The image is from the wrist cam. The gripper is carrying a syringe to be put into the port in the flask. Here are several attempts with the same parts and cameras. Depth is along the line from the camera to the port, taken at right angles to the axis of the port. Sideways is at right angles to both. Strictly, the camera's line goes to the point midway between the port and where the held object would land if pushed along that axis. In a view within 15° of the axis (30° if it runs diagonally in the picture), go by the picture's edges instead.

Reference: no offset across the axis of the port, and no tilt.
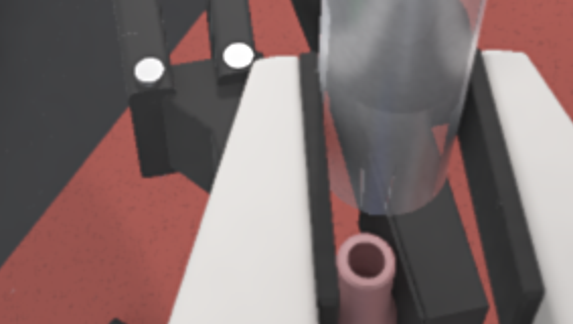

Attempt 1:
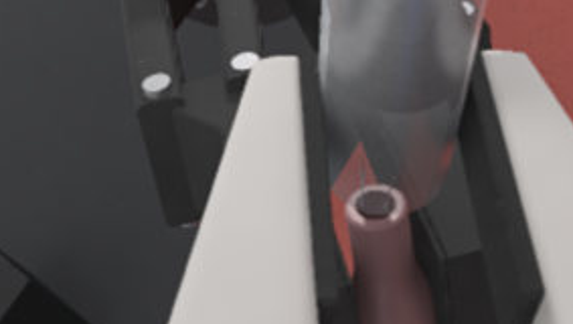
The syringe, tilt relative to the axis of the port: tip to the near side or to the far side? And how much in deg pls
Far side, 18 deg

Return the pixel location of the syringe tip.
[374, 202]

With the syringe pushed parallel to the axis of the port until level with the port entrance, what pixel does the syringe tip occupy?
[374, 206]

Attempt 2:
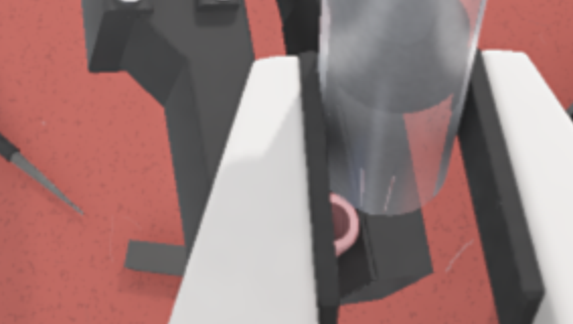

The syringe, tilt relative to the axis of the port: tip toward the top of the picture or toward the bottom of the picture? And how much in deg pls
Down, 14 deg

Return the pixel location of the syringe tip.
[374, 202]

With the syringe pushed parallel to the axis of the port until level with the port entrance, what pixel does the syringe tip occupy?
[334, 235]

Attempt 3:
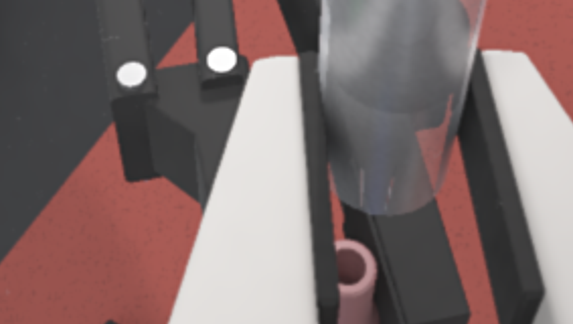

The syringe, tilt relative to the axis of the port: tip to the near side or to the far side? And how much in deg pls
0 deg

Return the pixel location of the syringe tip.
[374, 202]

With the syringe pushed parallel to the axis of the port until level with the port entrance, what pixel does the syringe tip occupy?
[366, 259]

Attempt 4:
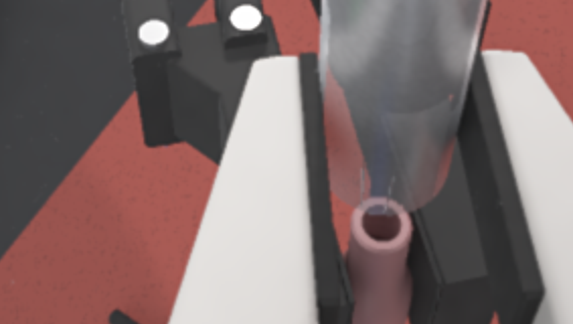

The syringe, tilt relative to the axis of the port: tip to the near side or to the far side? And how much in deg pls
0 deg

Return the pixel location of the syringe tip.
[374, 202]

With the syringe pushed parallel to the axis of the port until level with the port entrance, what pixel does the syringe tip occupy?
[370, 226]

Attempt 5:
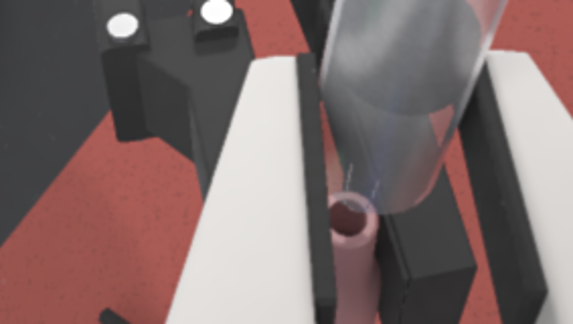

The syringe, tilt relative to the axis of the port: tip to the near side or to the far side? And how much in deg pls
0 deg

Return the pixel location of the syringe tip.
[357, 199]

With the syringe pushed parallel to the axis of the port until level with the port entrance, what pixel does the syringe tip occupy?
[355, 215]

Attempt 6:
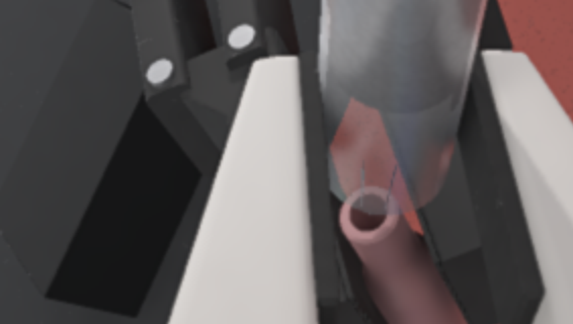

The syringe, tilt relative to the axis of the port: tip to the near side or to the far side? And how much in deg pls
Far side, 9 deg

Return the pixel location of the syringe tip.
[374, 202]

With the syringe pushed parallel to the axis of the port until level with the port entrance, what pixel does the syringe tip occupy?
[381, 215]
